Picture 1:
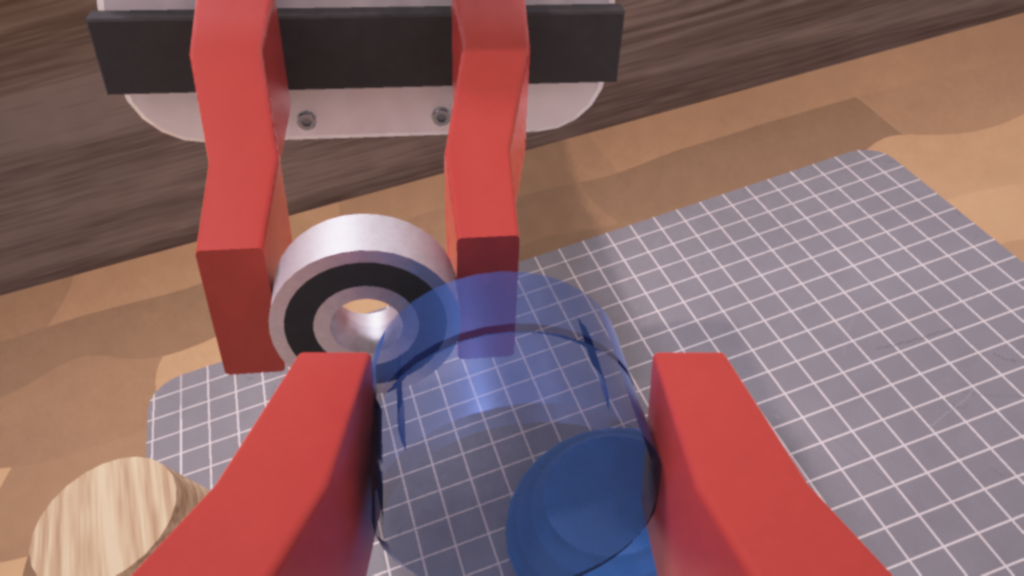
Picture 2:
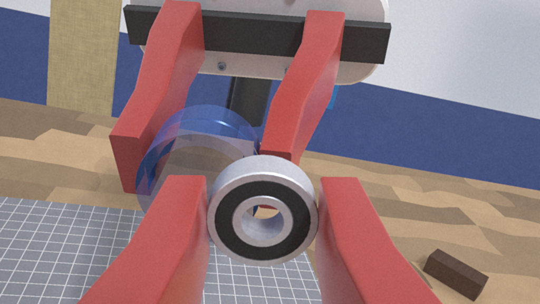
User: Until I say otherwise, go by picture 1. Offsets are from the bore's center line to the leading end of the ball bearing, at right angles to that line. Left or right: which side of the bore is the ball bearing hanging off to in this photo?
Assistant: left
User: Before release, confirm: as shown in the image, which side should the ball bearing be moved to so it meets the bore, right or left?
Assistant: Right
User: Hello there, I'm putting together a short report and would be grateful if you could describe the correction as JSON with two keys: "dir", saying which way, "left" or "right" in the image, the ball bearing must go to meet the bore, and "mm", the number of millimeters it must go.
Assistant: {"dir": "right", "mm": 17.4}
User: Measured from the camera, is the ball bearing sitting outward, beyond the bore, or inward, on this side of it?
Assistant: Inward
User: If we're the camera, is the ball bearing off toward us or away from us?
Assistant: toward us
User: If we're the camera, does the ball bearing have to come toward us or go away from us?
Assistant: away from us
